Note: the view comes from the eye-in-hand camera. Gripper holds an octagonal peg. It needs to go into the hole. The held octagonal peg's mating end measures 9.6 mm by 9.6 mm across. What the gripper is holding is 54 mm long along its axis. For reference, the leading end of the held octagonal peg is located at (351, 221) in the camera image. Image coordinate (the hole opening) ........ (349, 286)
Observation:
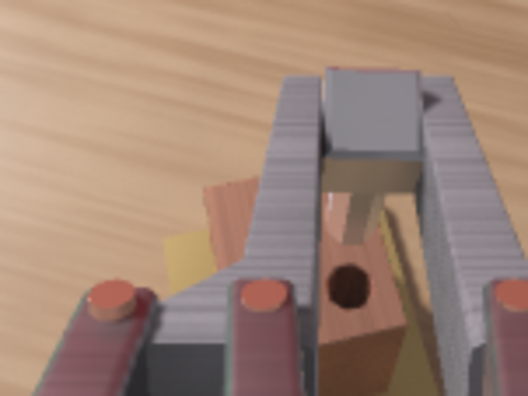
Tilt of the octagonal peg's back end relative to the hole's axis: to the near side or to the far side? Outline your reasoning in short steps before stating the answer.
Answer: If it were straight, the octagonal peg would be seen about 24° from end-on
It's seen about 17° from end-on
Its back end leans 24 - 17 = 7° to the near side, so its tip points to the far side
=> near side
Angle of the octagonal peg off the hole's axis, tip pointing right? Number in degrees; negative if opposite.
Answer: -1
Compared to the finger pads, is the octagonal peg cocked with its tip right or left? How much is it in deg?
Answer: left, 3°
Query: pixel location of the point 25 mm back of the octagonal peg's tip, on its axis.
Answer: (360, 178)
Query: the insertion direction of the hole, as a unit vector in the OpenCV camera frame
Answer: [-0.04, 0.62, 0.79]
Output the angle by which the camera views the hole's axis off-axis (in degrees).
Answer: 20°
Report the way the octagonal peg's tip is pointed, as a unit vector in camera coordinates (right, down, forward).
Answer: [-0.05, 0.52, 0.85]
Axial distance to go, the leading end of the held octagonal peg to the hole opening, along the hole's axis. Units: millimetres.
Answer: 35.9 mm
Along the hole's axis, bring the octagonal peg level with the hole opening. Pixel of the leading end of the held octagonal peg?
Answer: (341, 287)
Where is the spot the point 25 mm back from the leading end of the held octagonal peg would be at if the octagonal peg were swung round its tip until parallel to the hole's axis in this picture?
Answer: (359, 162)
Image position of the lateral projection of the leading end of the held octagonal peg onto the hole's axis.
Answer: (360, 220)
